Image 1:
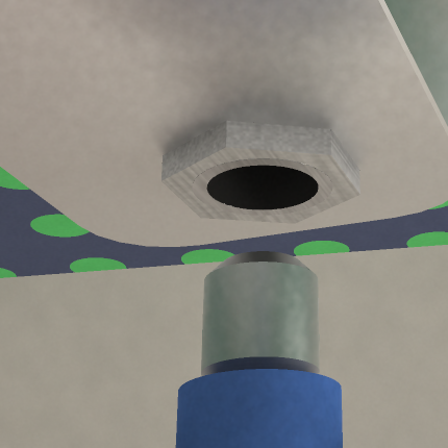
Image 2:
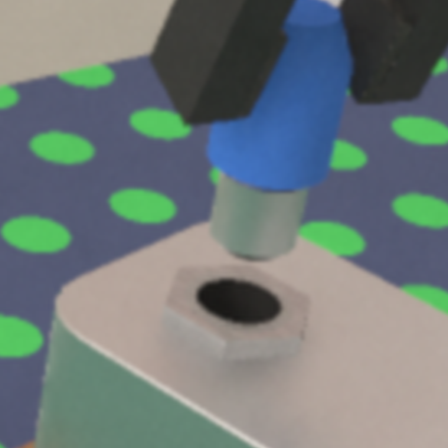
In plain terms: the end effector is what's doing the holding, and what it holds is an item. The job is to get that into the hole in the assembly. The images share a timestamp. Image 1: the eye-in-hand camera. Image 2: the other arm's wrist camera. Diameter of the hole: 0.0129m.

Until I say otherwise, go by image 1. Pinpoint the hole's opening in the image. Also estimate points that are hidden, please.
(262, 188)
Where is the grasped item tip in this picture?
(261, 265)
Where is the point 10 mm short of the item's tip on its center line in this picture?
(260, 353)
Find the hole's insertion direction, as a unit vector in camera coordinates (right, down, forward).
[-0.05, -0.87, 0.50]
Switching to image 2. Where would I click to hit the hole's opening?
(238, 301)
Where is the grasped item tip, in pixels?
(250, 246)
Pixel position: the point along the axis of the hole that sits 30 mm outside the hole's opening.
(276, 117)
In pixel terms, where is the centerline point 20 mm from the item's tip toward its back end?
(275, 121)
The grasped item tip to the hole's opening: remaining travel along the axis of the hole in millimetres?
9.3 mm
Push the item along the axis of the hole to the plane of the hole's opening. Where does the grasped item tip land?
(239, 301)
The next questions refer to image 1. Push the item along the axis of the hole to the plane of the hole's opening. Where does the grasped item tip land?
(262, 188)
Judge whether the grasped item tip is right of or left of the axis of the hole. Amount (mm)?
0.1 mm left
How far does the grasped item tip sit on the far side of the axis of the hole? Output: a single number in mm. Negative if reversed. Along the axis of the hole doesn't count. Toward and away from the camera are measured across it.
0.0
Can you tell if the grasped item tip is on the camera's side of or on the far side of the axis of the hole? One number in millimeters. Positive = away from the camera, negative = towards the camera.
0.0
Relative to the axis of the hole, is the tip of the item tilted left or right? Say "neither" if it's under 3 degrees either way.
neither
